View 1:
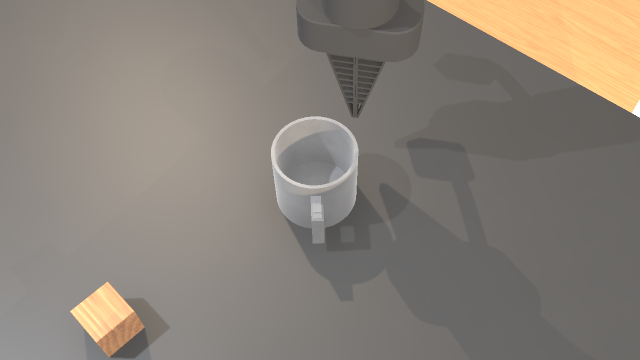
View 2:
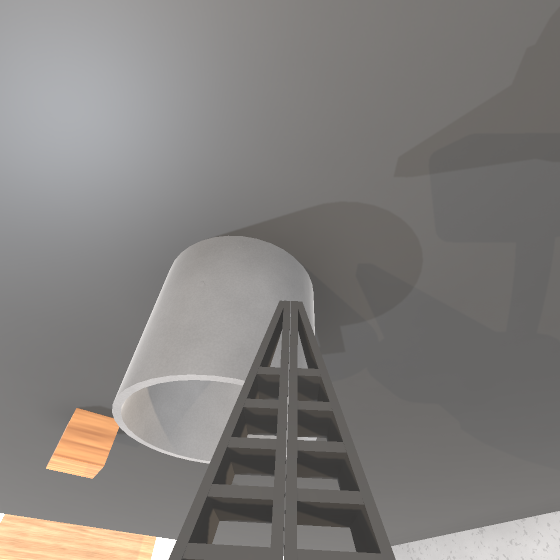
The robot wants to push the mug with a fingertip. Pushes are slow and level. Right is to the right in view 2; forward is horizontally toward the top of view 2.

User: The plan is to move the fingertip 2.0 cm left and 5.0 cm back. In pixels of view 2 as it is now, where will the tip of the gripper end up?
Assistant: (241, 386)

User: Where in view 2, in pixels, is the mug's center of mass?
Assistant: (236, 345)

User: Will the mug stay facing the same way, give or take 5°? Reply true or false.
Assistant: true
